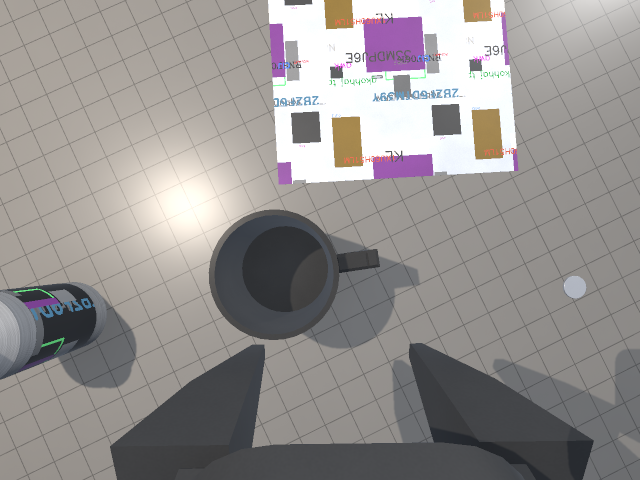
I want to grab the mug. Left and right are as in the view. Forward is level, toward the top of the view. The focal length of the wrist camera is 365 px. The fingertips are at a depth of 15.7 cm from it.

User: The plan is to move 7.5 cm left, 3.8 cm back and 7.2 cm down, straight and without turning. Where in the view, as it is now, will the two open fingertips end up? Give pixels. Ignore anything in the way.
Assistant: [158, 382] and [258, 381]

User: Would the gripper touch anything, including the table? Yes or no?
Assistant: No

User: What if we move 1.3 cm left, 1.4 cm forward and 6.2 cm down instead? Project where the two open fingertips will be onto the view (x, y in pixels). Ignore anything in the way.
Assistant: [256, 300] and [359, 299]

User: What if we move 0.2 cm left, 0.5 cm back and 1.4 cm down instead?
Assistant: [264, 354] and [397, 353]
